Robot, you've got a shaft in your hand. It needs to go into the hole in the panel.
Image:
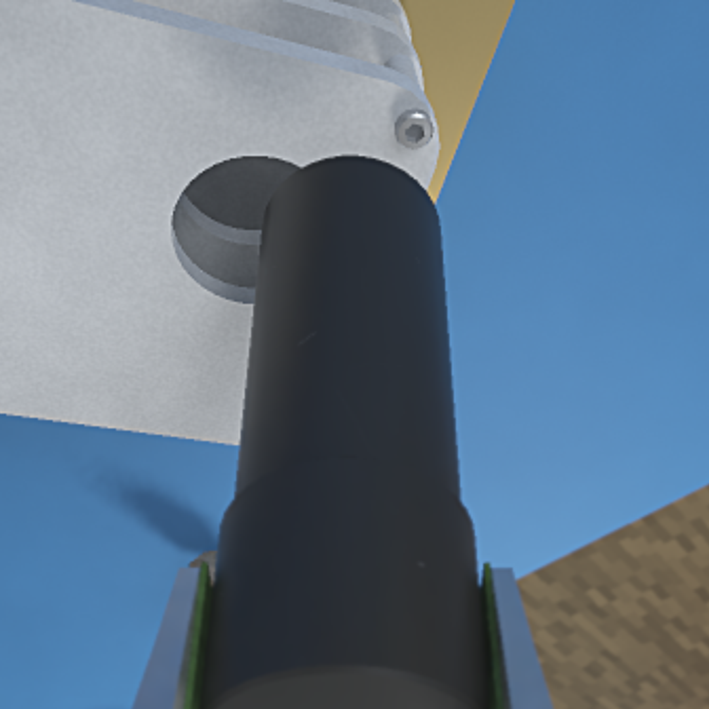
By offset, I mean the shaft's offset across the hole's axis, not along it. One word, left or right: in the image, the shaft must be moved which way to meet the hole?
left

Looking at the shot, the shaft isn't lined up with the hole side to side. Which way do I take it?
Left

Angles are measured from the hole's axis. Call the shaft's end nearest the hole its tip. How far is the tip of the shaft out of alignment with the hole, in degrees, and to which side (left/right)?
6 degrees, right

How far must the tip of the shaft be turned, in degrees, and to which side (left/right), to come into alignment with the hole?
6 degrees, left

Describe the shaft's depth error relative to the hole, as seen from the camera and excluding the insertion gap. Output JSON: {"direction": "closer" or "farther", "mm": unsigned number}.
{"direction": "closer", "mm": 8}

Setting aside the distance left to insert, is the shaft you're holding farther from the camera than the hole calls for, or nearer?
Nearer
